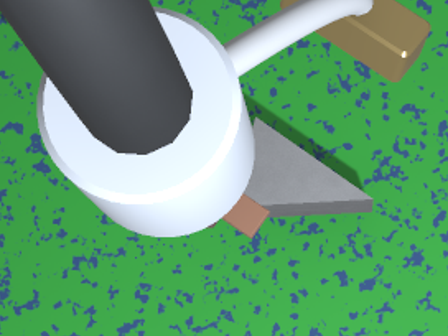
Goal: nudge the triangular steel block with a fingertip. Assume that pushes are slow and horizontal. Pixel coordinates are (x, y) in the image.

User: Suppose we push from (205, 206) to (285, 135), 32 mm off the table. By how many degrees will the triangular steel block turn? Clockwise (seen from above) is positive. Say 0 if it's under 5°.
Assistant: 22
